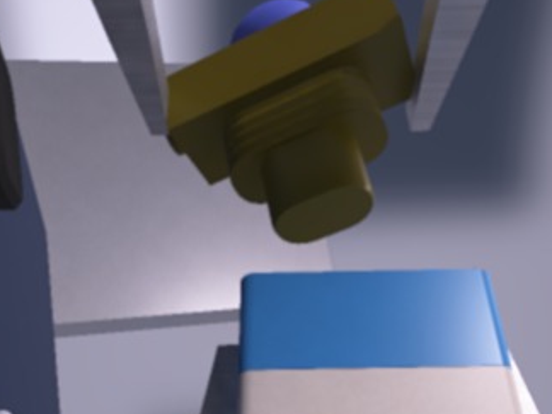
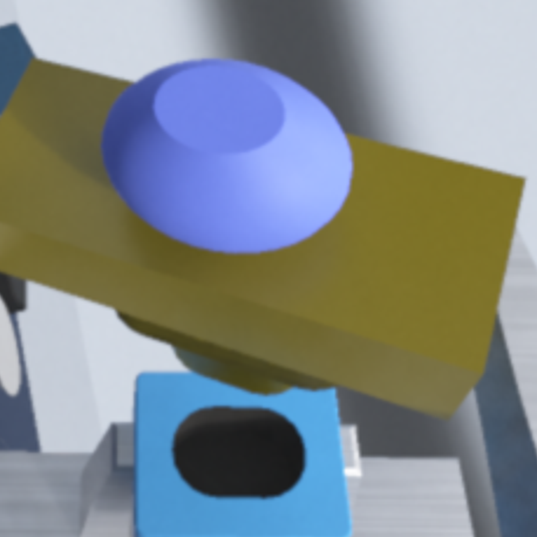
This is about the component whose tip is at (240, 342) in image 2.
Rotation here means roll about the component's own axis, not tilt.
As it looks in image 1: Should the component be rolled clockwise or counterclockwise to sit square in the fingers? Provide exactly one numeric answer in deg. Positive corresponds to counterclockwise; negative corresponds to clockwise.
-21
